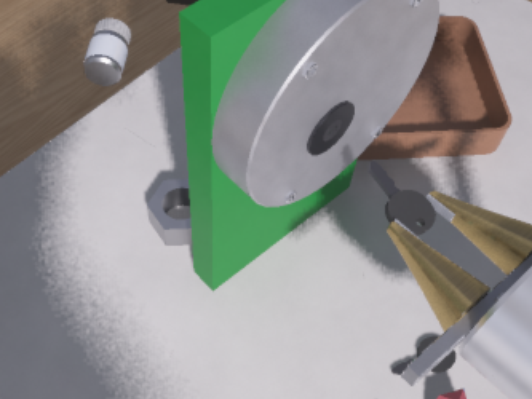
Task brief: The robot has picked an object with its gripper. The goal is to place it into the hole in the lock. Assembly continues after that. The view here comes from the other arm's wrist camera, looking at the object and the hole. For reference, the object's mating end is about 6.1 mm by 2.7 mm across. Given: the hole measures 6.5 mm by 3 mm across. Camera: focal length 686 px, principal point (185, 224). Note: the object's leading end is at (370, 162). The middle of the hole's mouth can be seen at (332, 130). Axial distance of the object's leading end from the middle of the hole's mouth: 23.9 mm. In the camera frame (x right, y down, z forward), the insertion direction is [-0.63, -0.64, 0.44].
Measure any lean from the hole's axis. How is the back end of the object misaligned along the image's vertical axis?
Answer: Tilted down
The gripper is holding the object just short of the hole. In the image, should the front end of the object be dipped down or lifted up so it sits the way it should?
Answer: down
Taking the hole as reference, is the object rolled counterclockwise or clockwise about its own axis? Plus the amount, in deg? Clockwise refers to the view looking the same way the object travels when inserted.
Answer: Unclear from this view: somewhere between 19° clockwise and 34° counterclockwise. A closer look or another angle would help.
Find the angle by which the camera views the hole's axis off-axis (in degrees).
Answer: 68°
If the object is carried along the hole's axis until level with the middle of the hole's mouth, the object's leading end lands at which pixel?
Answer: (332, 131)
